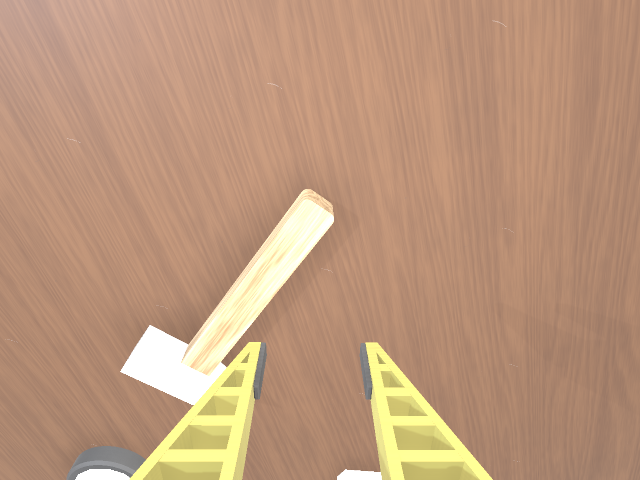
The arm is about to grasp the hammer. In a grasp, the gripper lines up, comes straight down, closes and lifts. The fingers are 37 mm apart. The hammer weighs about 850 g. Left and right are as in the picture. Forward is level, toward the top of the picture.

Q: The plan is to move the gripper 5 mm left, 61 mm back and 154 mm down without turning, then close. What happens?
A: A finger hits the hammer on the way in.

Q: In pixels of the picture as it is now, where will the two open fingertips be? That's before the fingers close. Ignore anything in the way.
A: (286, 276) and (331, 276)

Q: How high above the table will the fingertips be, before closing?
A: 15 mm
